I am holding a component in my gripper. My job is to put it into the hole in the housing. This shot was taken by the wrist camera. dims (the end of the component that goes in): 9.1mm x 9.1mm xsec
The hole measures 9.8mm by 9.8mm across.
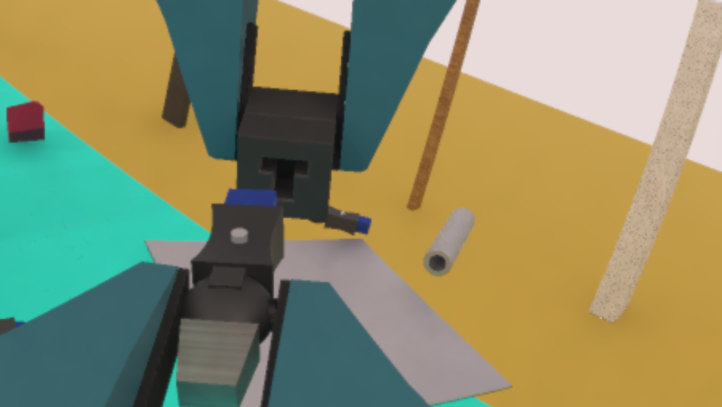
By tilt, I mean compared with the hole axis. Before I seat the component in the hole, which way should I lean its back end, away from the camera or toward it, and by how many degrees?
Away from the camera, by 6 degrees.
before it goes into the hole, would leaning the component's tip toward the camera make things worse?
no
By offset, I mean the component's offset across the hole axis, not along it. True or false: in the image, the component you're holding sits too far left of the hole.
True
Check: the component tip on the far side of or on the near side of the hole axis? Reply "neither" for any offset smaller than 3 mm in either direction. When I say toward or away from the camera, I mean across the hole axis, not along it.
neither
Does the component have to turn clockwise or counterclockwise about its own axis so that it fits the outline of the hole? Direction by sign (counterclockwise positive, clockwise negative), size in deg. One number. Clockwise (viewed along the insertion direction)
-4
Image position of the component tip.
(253, 209)
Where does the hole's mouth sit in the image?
(283, 180)
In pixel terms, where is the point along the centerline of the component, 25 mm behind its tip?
(235, 280)
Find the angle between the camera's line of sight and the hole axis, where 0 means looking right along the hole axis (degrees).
33
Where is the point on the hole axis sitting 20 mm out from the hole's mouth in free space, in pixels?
(272, 237)
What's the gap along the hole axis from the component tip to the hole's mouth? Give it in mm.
13 mm
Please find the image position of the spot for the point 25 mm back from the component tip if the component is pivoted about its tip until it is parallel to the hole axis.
(234, 292)
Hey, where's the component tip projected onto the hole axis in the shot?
(276, 214)
